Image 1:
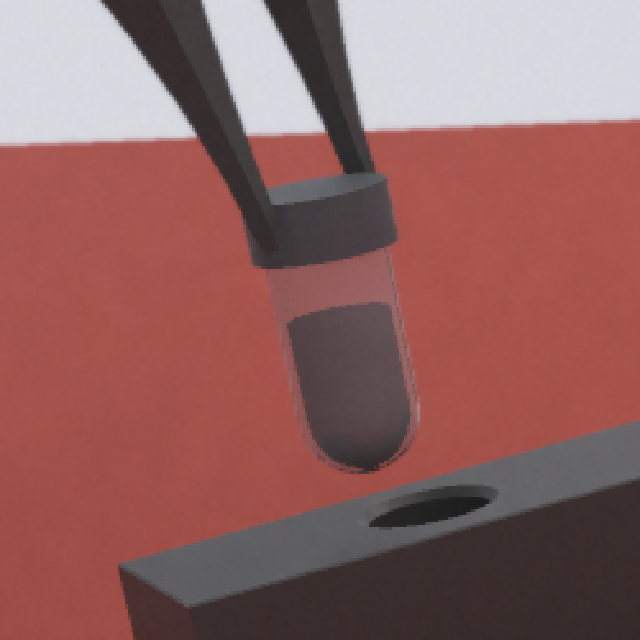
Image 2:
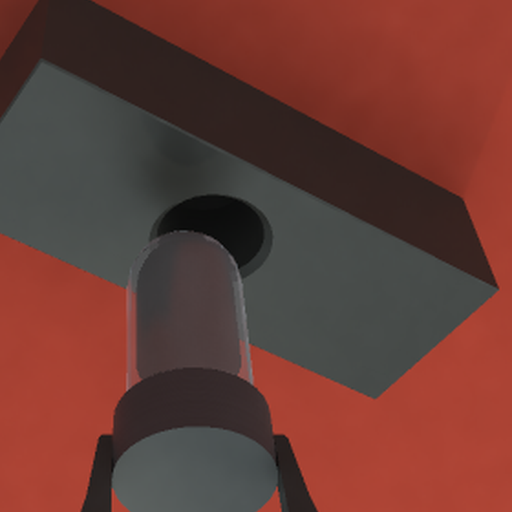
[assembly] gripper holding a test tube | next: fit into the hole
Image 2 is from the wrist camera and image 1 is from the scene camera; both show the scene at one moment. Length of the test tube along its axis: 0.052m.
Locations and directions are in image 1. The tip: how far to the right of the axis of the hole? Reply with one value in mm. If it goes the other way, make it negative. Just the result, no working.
-8.7
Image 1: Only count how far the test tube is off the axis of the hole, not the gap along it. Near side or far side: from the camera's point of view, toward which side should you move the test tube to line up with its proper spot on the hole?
Far side
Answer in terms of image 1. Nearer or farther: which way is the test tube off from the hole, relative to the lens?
Nearer
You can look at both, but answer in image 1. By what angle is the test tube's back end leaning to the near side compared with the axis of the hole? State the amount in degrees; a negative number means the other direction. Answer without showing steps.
0
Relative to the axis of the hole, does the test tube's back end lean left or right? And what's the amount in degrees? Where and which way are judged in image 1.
0 deg
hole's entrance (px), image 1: (428, 506)
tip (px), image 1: (370, 470)
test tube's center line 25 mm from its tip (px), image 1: (342, 335)
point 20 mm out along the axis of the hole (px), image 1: (407, 399)
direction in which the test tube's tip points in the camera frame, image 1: [0.14, 0.96, 0.24]
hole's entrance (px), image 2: (210, 241)
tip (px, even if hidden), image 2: (182, 249)
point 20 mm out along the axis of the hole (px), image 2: (217, 313)
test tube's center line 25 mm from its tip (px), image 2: (187, 348)
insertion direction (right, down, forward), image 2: [0.00, -0.56, 0.83]
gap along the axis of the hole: 8.9 mm
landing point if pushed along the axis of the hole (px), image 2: (180, 219)
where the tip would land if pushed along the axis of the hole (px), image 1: (380, 517)
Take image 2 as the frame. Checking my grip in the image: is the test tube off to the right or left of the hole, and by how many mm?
Left, 5.7 mm
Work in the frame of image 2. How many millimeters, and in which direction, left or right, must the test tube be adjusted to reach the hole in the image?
5.7 mm, right
